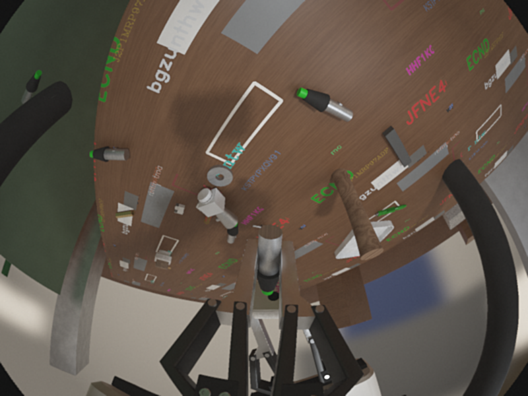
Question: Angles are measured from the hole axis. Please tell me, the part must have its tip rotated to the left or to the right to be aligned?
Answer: To the right.
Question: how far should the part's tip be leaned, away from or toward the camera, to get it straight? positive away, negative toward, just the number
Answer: -2°
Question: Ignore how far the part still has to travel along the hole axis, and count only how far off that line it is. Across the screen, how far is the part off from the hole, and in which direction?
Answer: 4.9 mm to the left
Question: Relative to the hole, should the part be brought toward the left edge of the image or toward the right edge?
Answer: It should be brought toward the right edge.
